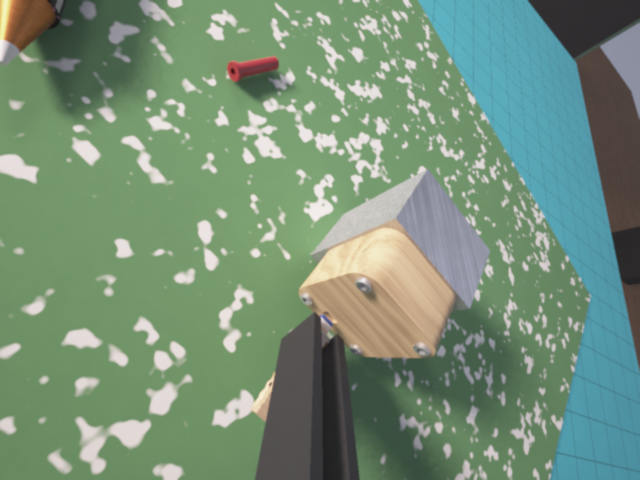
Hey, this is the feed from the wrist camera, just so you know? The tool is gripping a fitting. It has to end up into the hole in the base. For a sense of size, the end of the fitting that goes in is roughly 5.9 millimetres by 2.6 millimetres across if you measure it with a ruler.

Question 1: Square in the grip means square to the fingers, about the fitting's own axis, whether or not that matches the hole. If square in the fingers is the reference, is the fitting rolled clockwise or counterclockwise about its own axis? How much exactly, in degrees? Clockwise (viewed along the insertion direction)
Hard to tell from this view: probably between 27 deg clockwise and 5 deg counterclockwise. I'd look again from closer, or from another side.
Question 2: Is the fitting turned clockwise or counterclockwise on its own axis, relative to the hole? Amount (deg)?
Hard to tell from this view: probably between 24 deg clockwise and 8 deg counterclockwise. A closer look or another angle would help.
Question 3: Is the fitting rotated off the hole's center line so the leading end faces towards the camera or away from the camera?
towards
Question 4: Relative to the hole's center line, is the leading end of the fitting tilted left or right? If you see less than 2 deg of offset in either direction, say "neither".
neither
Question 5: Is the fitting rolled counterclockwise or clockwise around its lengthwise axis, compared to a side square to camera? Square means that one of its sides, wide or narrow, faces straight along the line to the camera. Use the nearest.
clockwise
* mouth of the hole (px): [329, 317]
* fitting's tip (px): [327, 319]
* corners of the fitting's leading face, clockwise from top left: [320, 314], [323, 314], [333, 324], [330, 324]
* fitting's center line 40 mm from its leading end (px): [266, 413]
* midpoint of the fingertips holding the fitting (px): [312, 339]
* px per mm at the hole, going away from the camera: 1.1
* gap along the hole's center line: 2.1 mm
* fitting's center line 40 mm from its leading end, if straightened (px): [266, 411]
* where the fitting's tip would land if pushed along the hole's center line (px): [329, 315]
